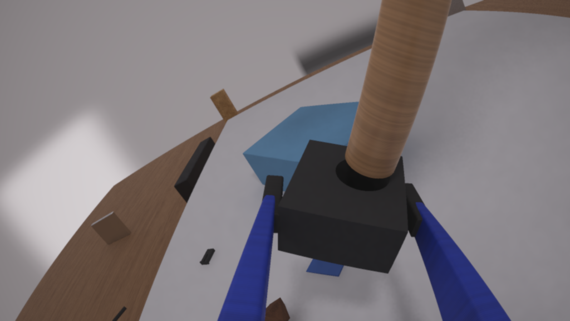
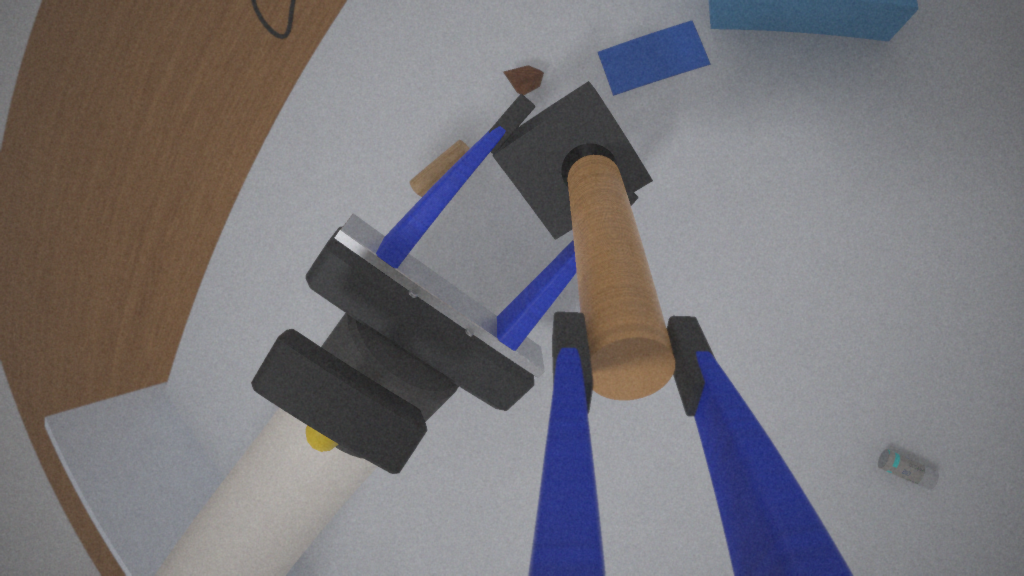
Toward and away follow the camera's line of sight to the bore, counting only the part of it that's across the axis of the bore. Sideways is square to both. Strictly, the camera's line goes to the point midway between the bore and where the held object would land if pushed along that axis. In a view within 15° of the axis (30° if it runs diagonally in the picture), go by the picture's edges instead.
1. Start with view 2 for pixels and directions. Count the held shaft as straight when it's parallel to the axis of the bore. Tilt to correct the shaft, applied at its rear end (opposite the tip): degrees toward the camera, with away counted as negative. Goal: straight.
6°
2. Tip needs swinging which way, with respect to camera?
Away from the camera.
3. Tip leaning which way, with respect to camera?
Toward the camera.
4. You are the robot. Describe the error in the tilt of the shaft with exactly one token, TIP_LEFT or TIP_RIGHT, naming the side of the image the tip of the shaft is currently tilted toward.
TIP_RIGHT
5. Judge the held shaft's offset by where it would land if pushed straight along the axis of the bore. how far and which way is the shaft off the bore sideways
0.7 mm right
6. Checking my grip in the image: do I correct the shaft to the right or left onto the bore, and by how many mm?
Left, 0.7 mm
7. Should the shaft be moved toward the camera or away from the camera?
toward the camera
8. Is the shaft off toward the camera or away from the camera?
away from the camera
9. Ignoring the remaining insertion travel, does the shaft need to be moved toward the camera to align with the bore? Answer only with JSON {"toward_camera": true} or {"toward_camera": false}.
{"toward_camera": true}
